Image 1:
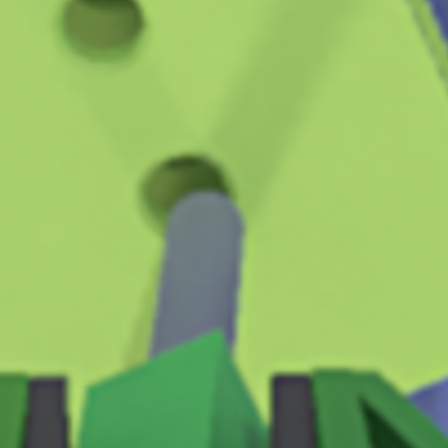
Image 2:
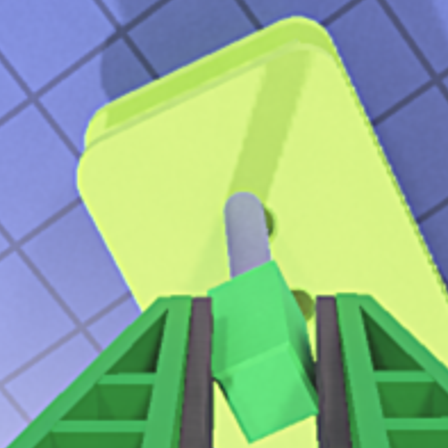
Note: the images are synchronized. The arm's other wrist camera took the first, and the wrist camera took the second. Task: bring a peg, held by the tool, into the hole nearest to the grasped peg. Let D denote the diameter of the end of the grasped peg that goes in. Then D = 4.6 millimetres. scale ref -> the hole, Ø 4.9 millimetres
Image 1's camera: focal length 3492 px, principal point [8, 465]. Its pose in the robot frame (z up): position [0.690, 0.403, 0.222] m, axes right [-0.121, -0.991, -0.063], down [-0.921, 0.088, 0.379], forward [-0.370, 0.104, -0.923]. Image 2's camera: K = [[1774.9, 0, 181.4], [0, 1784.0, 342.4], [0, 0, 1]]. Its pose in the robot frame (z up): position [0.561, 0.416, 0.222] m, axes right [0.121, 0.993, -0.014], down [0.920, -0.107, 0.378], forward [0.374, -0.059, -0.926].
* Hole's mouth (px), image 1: [186, 197]
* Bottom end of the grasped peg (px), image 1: [206, 229]
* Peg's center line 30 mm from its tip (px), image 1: [184, 415]
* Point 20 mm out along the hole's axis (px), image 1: [180, 312]
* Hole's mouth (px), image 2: [253, 226]
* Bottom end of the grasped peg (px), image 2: [243, 210]
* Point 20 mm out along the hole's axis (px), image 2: [257, 286]
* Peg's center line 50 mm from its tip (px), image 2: [267, 384]
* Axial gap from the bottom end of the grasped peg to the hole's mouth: 0.2 mm
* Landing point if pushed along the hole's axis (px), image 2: [243, 210]
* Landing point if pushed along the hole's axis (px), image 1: [206, 228]

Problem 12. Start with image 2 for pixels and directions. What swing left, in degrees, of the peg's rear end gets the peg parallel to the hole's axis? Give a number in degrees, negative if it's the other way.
1

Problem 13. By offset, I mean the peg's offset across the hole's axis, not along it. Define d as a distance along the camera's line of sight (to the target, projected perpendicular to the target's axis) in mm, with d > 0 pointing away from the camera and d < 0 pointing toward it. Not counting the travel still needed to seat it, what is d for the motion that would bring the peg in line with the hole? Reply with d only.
2.0

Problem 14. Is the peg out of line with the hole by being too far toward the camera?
Yes

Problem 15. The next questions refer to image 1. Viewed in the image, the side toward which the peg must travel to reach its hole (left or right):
Left

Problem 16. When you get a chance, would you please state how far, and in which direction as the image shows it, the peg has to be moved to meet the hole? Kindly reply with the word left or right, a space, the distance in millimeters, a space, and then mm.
left 1.3 mm

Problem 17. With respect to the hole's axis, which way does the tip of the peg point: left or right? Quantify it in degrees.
Right, 1°
